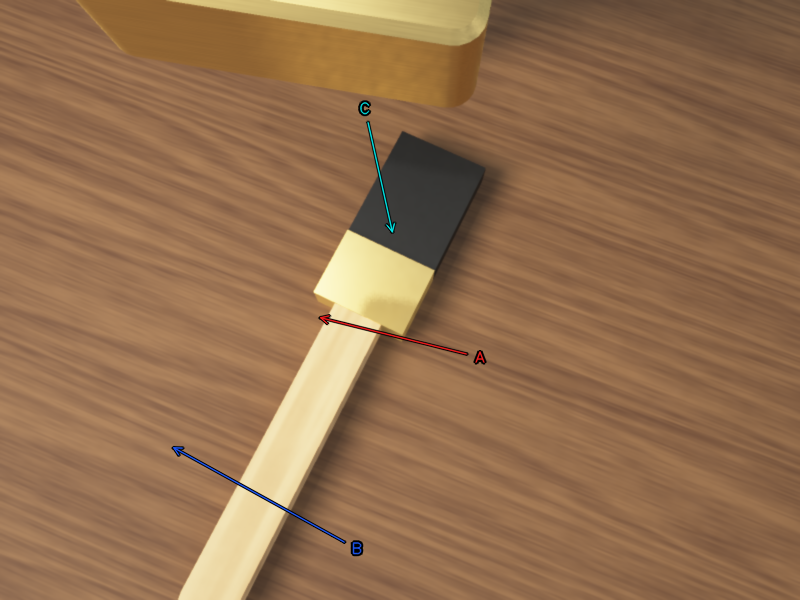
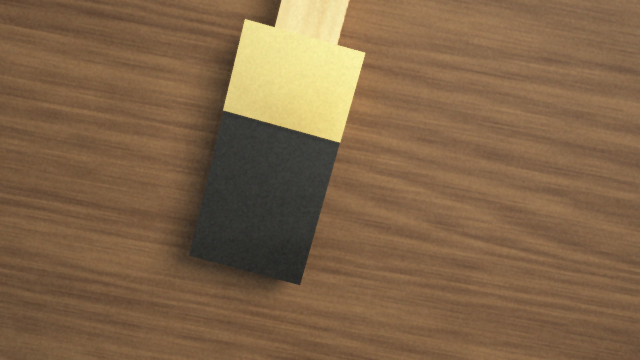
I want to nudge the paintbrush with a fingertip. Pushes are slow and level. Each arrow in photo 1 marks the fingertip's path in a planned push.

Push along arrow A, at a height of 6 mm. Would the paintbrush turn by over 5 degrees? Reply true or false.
true
